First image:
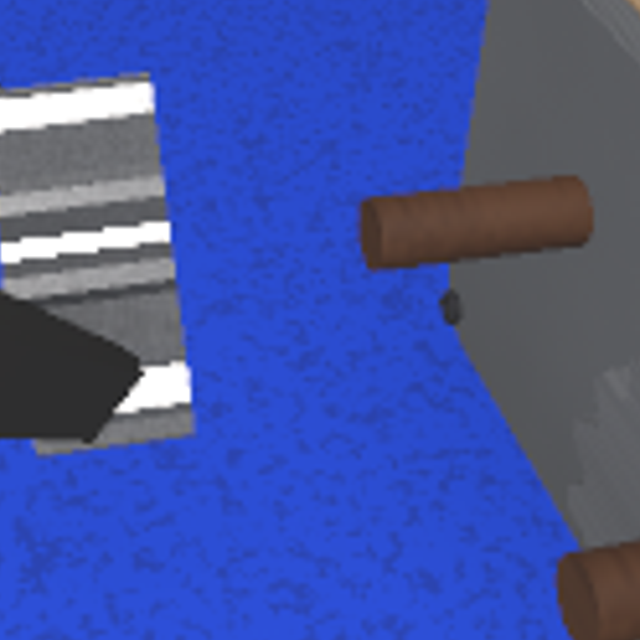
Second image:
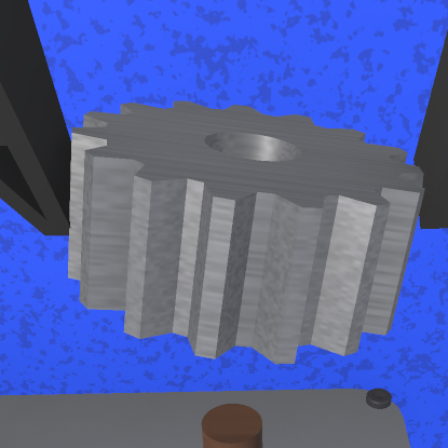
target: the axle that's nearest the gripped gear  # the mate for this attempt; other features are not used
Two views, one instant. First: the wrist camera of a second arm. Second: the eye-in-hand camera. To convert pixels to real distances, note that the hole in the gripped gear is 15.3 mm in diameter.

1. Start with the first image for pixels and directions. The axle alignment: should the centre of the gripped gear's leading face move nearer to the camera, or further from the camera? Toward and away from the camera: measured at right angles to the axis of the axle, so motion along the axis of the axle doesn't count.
nearer
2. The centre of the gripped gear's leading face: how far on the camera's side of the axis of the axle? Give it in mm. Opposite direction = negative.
-1
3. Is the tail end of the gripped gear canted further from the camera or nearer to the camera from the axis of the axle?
further
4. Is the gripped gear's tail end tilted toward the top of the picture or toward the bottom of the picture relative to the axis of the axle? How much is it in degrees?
1° down
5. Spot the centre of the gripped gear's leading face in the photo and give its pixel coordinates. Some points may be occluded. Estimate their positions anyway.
(171, 252)
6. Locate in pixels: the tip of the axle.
(370, 235)
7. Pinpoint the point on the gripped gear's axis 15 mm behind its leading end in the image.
(72, 265)
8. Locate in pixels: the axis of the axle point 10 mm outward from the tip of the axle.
(309, 242)
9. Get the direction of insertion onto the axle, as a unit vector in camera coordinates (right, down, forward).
[0.96, -0.09, 0.27]
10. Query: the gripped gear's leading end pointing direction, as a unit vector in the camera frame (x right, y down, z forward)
[0.99, -0.13, 0.08]
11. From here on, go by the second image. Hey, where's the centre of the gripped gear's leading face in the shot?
(234, 282)
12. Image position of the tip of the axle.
(231, 422)
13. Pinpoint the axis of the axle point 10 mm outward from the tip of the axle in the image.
(230, 382)
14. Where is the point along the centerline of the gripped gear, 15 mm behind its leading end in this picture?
(246, 197)
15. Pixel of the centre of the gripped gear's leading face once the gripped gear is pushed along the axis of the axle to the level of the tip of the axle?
(239, 423)
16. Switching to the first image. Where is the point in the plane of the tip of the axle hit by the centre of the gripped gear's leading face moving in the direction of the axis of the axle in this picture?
(367, 229)
